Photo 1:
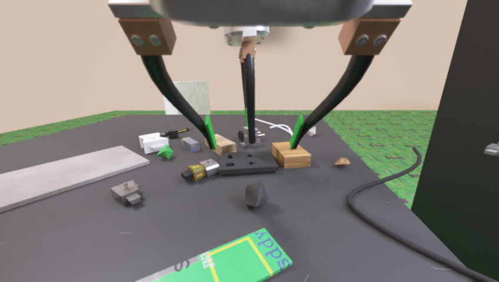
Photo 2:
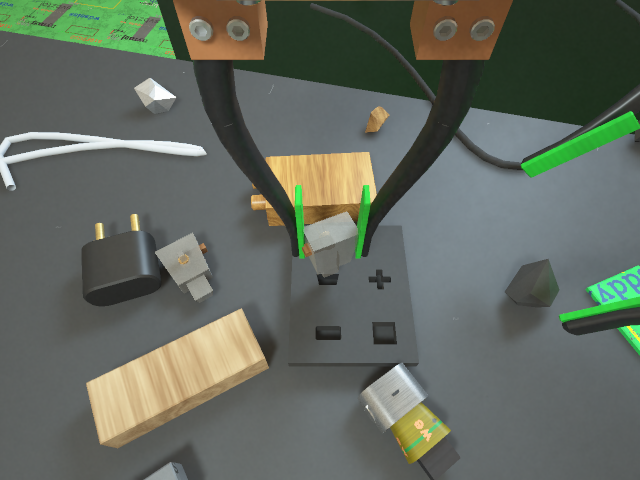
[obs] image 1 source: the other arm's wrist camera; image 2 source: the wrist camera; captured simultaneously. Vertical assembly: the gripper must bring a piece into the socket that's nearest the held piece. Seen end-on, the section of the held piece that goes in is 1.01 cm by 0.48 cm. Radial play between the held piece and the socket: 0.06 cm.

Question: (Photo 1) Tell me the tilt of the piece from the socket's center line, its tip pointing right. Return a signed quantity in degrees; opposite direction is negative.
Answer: -2
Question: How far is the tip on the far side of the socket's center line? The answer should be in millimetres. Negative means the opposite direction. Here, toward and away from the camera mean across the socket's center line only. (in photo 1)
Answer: -0.6
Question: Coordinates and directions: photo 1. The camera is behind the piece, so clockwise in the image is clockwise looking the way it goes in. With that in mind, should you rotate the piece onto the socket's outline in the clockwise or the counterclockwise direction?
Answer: Rotate it in the clockwise direction.
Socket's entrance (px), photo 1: (249, 155)
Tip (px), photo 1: (250, 151)
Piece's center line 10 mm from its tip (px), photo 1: (250, 145)
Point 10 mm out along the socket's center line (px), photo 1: (249, 149)
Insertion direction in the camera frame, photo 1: [0.03, 0.95, 0.31]
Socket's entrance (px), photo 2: (327, 279)
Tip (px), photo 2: (329, 271)
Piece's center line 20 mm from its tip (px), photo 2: (330, 249)
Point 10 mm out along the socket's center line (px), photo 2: (328, 270)
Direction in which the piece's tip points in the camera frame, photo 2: [0.00, 0.56, 0.83]
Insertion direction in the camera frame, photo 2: [0.00, 0.53, 0.85]
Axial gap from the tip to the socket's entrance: 6.8 mm
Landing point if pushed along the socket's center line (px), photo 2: (329, 277)
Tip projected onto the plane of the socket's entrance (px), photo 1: (250, 155)
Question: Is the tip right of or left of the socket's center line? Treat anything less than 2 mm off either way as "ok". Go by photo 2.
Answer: ok
